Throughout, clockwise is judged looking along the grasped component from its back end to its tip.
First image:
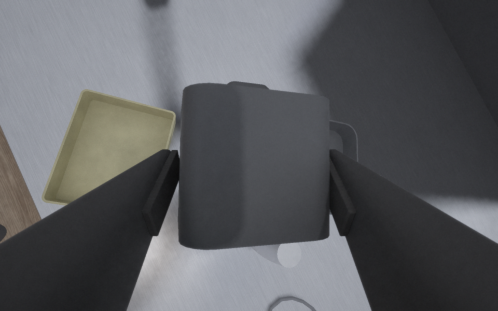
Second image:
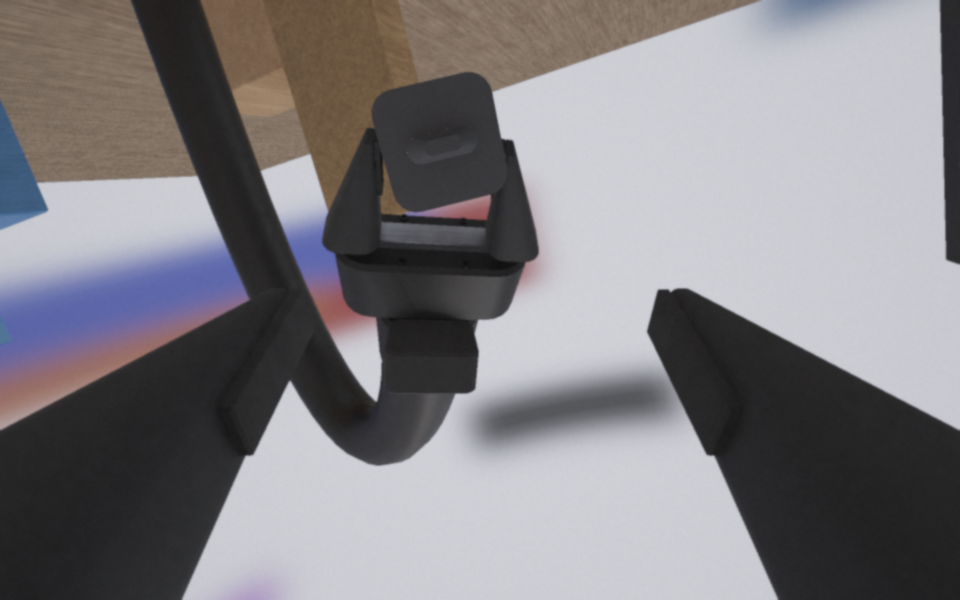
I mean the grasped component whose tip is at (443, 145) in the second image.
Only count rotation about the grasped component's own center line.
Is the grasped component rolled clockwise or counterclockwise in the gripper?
Clockwise

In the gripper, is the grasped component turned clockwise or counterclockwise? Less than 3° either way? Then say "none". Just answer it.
Clockwise
